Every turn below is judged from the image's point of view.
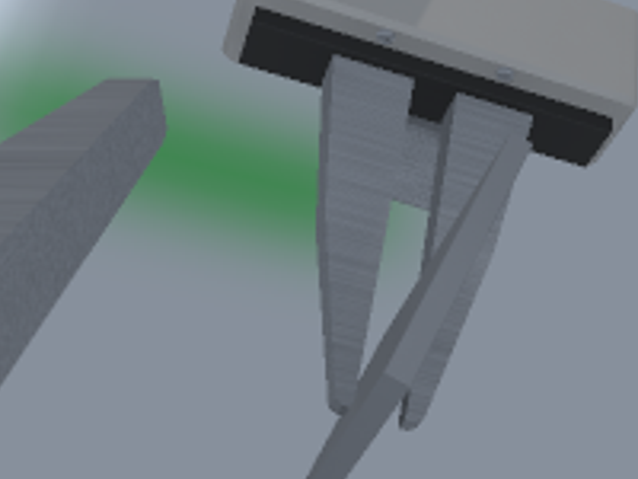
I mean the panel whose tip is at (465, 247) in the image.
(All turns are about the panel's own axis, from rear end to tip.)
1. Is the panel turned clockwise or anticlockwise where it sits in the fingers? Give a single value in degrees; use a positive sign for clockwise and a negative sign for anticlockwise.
+17
